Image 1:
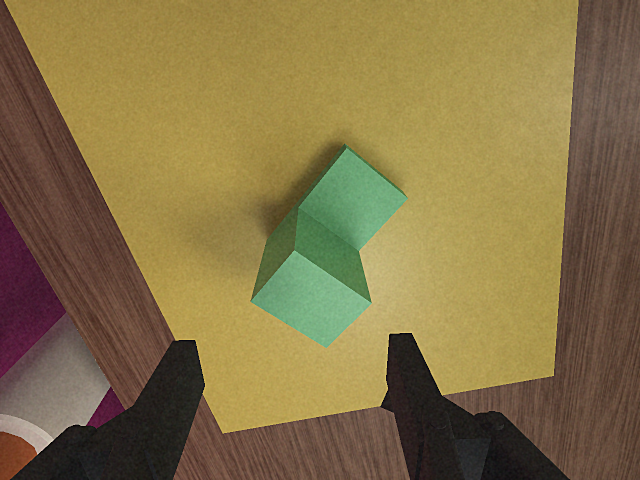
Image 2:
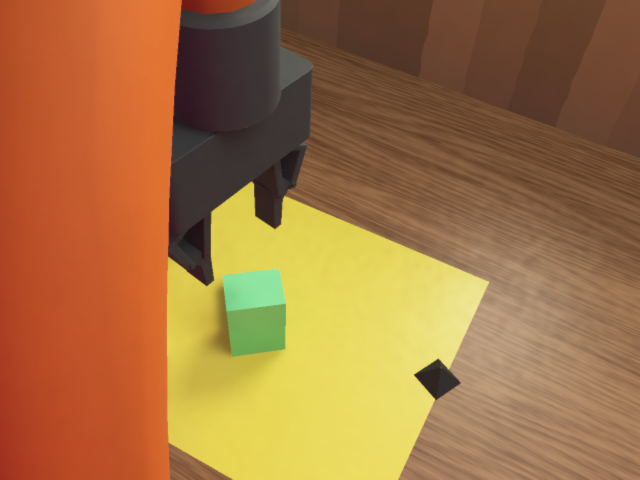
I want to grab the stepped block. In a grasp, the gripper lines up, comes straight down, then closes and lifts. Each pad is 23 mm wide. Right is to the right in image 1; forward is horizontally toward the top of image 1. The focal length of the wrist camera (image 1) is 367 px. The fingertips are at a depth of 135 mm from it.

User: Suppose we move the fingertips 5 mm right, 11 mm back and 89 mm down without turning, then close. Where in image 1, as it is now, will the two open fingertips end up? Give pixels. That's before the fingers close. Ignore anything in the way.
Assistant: [252, 269] and [367, 266]

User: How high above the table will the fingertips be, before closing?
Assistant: 39 mm

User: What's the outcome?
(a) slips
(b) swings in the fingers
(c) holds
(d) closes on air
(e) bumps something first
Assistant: c

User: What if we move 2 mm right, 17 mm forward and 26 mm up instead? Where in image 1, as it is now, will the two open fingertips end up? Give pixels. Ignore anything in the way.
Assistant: [174, 385] and [416, 377]

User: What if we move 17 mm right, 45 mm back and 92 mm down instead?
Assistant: [275, 311] and [382, 308]

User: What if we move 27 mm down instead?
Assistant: [217, 318] and [376, 313]

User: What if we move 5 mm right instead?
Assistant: [213, 363] and [400, 357]

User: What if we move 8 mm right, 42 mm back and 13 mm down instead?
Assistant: [239, 413] and [392, 408]

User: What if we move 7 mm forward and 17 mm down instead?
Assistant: [209, 320] and [381, 314]

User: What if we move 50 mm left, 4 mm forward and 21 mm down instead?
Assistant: [90, 321] and [257, 316]
